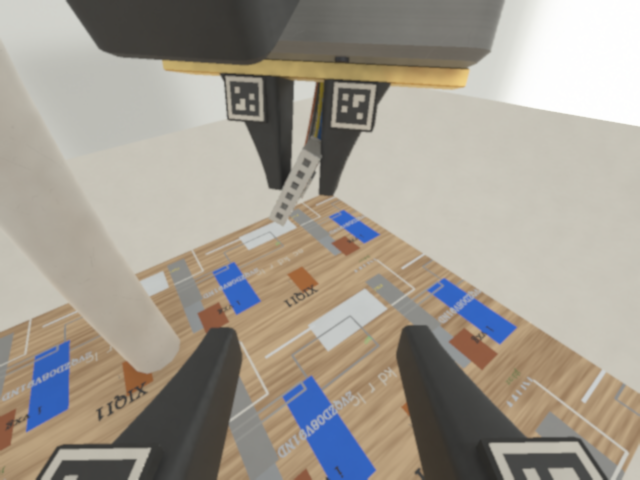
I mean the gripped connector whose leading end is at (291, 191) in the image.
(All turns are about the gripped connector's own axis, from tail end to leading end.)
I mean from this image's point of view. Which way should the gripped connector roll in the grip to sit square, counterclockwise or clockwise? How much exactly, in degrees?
counterclockwise, 25.8°
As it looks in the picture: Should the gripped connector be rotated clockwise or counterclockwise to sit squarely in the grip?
counterclockwise
